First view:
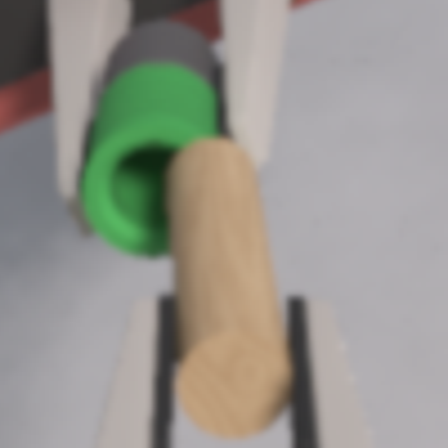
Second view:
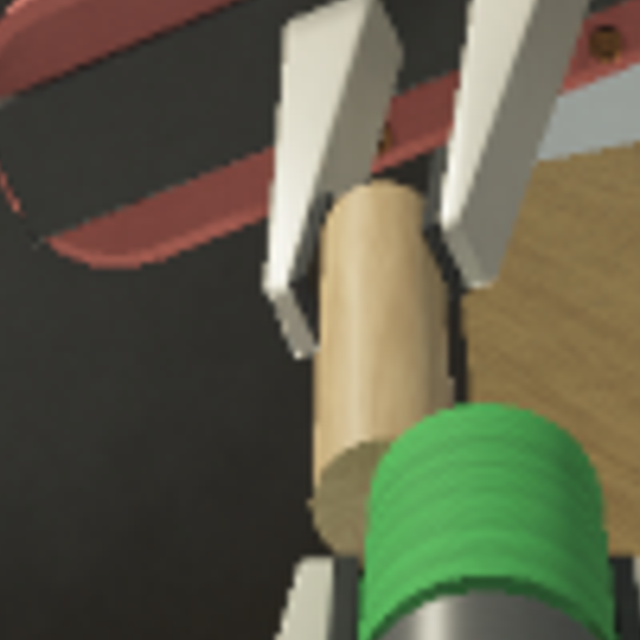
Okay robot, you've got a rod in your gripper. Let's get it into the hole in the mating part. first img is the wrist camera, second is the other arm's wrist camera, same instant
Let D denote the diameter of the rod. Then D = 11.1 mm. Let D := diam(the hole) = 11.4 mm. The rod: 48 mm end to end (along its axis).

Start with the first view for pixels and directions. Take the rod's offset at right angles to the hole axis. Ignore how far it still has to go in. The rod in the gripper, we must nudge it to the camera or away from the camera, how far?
Away from the camera, 3 mm.
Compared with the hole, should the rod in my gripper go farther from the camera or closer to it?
It should go farther from the camera.
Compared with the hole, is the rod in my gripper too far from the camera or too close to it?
It's too close to the camera.
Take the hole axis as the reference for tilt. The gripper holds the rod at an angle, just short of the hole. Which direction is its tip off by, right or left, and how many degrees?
Left, 3 degrees
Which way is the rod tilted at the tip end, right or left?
Left
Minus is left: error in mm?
7 mm
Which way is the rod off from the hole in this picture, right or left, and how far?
Right, 7 mm
